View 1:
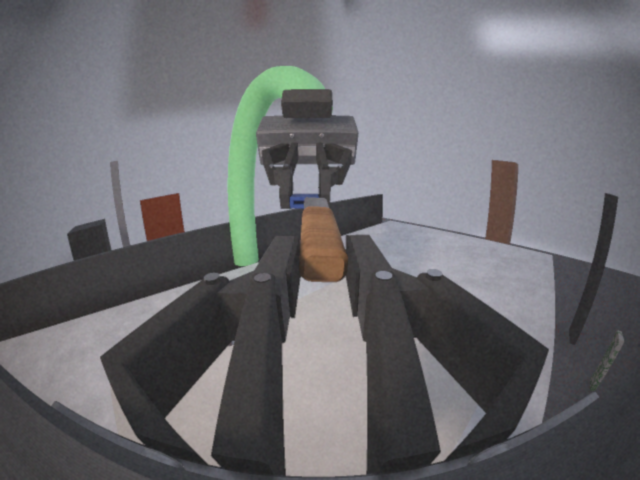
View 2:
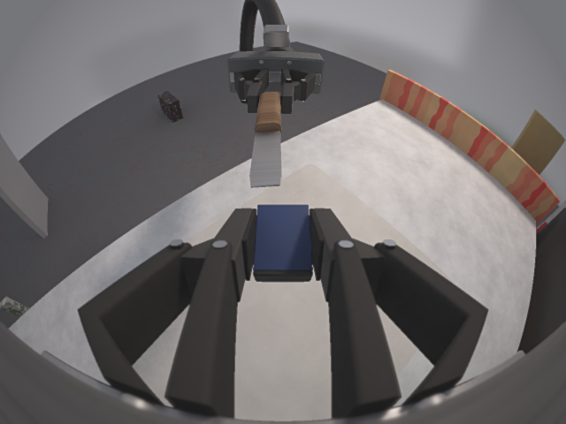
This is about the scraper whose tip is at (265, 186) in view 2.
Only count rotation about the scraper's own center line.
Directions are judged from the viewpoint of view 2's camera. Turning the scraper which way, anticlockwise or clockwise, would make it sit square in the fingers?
clockwise
